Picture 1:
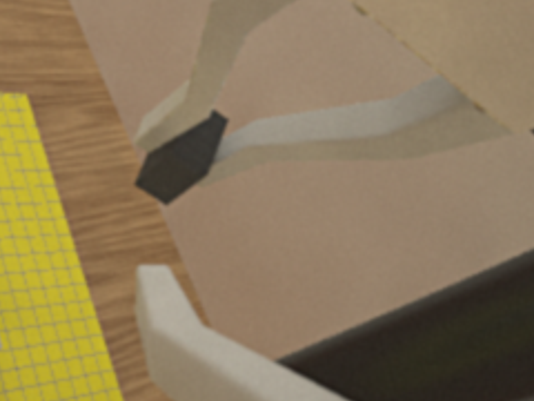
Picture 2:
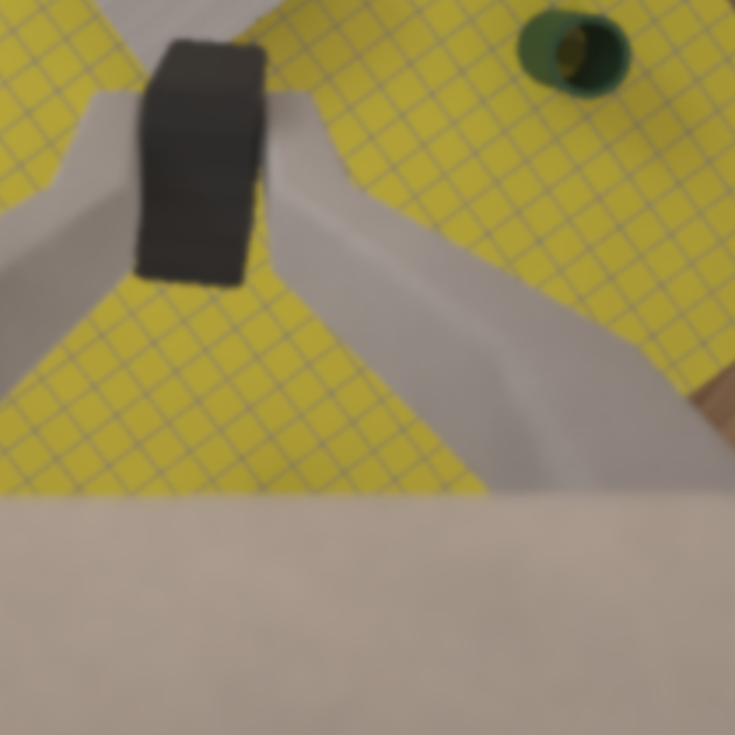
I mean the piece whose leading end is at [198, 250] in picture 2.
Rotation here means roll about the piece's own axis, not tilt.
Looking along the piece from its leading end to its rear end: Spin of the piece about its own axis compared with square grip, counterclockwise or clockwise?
Counterclockwise
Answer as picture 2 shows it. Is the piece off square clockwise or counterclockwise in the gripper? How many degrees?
Clockwise, 6°
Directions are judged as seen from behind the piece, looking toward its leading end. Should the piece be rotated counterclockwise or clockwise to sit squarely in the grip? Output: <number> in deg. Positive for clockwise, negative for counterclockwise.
-6
